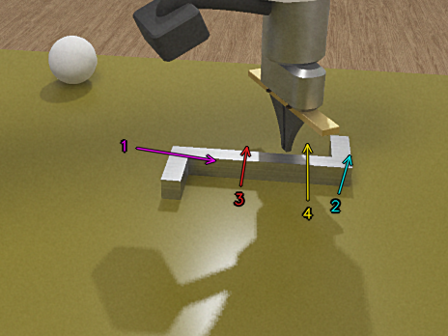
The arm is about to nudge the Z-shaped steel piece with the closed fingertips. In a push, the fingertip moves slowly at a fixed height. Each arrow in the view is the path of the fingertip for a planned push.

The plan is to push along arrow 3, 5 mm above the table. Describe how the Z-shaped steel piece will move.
It slides, and turns clockwise by about 35° (seen from above).
